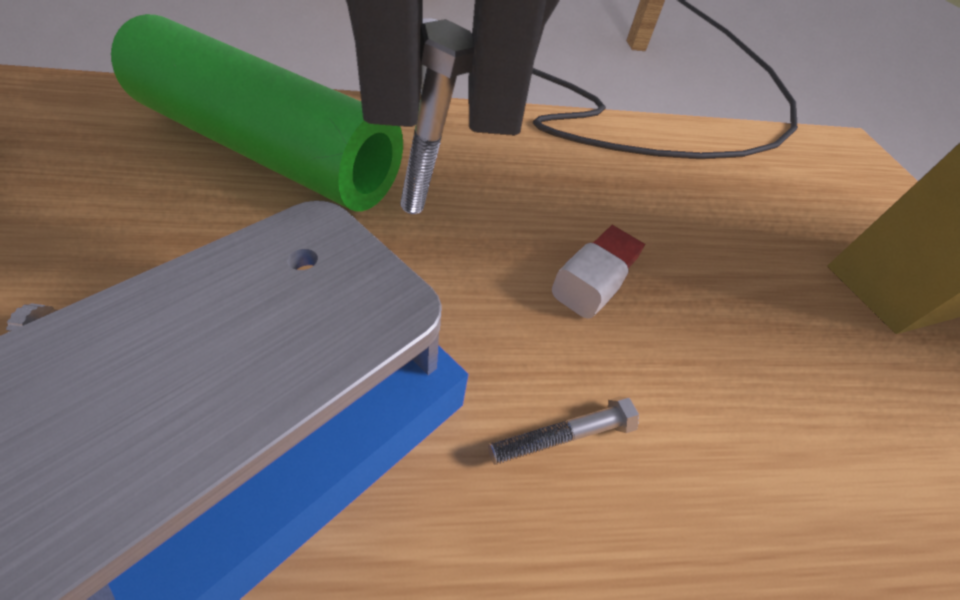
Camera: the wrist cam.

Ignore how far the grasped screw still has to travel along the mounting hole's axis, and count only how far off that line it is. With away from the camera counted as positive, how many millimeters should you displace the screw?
-13.9 mm
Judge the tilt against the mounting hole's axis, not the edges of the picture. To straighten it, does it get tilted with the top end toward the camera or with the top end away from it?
Top away
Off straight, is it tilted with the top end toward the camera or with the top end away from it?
Top toward
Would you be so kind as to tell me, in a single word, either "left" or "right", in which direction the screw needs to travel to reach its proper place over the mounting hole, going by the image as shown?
left
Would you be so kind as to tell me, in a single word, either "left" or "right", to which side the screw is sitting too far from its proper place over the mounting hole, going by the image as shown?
right
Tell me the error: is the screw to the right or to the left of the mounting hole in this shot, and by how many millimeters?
To the right, 26.5 millimeters
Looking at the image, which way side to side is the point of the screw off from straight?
Left
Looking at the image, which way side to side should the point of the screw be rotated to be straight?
Right
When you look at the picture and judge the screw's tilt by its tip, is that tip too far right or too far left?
The tip is too far left.
